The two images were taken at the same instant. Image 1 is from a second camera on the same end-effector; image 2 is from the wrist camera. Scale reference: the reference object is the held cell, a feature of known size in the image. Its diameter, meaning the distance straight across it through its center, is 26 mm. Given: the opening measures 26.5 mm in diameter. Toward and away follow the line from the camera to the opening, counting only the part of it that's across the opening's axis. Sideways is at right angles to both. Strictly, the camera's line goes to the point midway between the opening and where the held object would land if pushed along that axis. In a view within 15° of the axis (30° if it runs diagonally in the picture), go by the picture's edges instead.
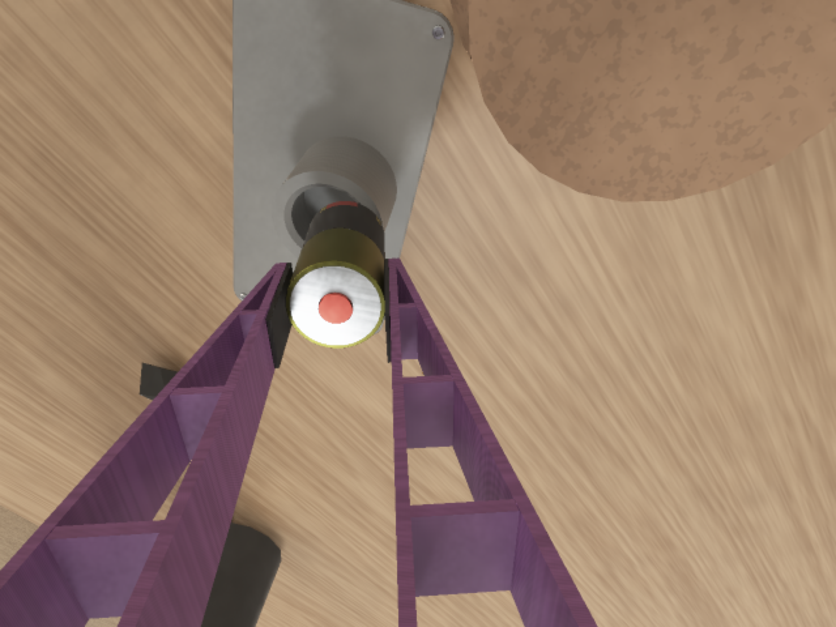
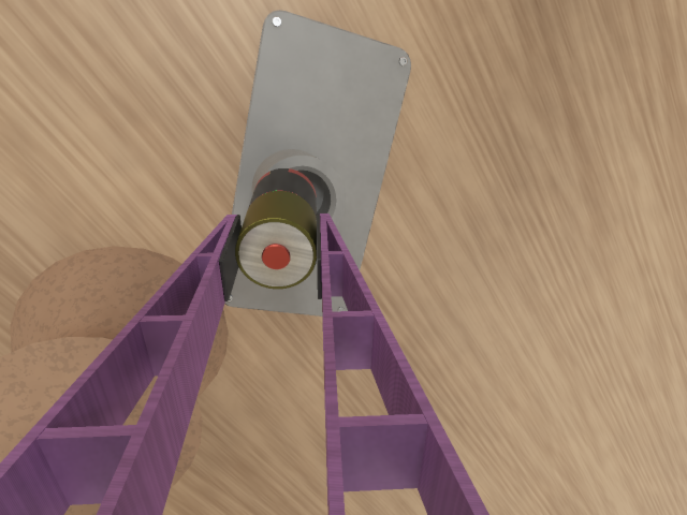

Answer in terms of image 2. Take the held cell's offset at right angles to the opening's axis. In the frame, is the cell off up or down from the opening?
up

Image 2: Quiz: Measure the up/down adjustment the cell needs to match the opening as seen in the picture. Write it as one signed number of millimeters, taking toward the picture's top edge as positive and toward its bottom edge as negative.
-2.7 mm

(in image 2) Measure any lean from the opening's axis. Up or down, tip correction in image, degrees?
Down 10°

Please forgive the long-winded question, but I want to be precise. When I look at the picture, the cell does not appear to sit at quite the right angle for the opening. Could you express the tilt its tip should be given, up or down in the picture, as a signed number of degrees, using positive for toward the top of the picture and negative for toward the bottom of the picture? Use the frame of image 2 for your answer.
-10°

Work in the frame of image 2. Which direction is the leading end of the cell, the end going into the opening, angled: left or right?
right
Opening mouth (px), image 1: x=327, y=224
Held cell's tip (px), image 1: x=346, y=237
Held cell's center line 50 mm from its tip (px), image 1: x=335, y=307
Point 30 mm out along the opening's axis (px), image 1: x=301, y=274
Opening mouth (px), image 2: x=302, y=201
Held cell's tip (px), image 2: x=285, y=197
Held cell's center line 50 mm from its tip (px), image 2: x=276, y=255
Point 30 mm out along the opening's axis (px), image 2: x=315, y=217
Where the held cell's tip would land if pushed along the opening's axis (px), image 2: x=284, y=196
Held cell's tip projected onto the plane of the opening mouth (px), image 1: x=349, y=232

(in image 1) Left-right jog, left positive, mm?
7.9 mm
